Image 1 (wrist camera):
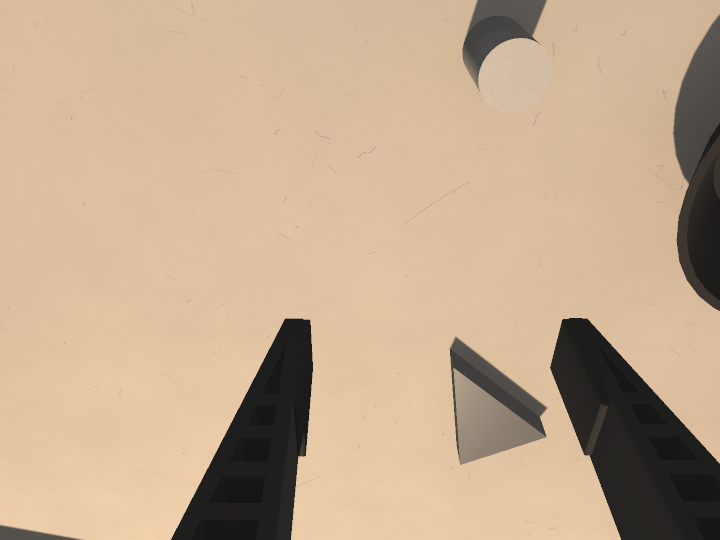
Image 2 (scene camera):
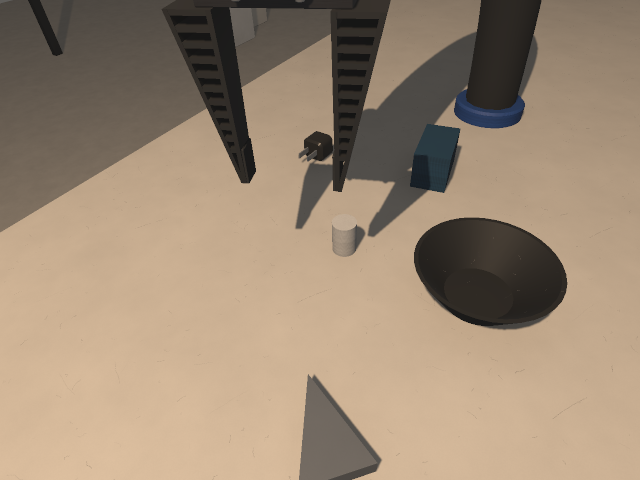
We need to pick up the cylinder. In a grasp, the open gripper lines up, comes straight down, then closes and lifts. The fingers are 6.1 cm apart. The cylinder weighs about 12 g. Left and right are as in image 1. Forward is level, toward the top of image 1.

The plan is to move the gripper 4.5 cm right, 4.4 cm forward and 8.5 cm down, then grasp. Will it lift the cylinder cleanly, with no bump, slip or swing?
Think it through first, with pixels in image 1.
Open fingertips: (458, 69) and (643, 70)
Their height above the table: 2.1 cm
Way in: clear.
The fingers overlap it by 1.2 cm from their tips.
Width at the pads: 2.2 cm
Once gripped, the pads press on it head-on.
Weight: about 12 g
Center of mass: (504, 62), 0.1 cm horizontally from the middle of where it's gripped
The pads can hold that.
Answer: Yes.

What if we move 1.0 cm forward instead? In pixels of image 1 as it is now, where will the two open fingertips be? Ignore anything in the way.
(309, 310) and (563, 310)
